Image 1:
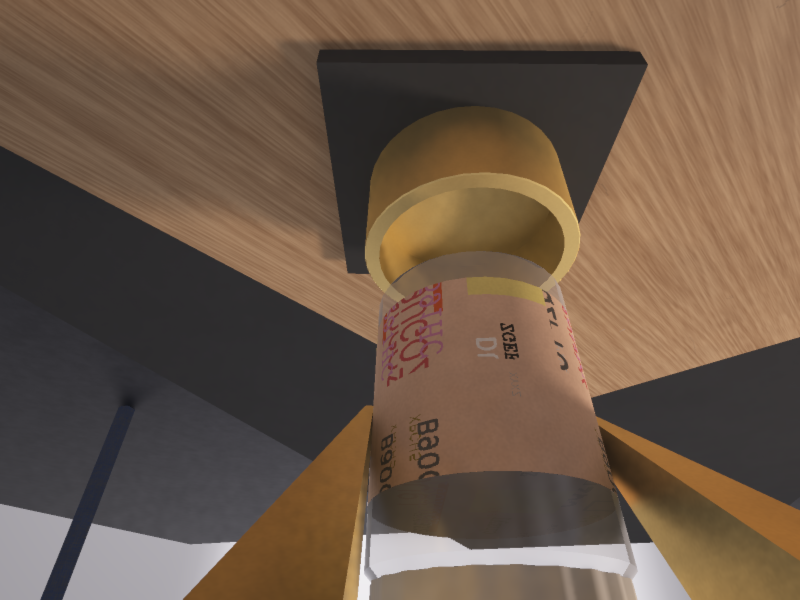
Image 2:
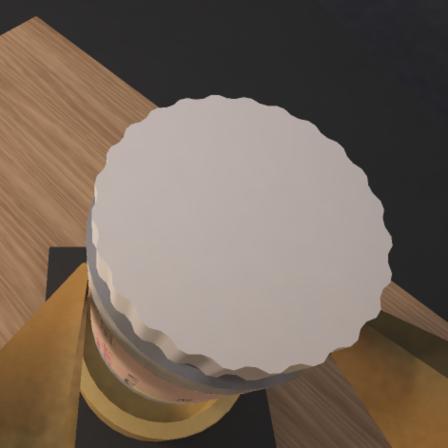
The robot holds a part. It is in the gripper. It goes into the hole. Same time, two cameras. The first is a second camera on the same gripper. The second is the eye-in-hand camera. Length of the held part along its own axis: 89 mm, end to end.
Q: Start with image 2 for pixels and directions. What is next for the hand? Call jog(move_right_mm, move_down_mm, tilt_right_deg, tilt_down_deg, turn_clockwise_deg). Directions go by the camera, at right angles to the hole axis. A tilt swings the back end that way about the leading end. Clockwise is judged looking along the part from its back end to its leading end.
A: jog(-1.9, 1.1, 0, -3, 0)
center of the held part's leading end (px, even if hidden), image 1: (468, 310)
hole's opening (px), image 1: (469, 259)
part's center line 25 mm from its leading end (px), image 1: (475, 377)
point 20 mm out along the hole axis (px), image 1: (474, 304)
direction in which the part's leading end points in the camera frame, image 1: [0.02, -0.77, 0.63]
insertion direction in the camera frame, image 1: [0.02, -0.81, 0.59]
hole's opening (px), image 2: (159, 330)
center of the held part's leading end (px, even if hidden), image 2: (171, 313)
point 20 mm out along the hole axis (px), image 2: (165, 317)
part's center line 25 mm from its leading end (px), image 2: (182, 295)
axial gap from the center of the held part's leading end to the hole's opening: 0.0216 m
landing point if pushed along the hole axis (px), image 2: (163, 327)
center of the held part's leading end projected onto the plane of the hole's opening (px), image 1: (464, 261)
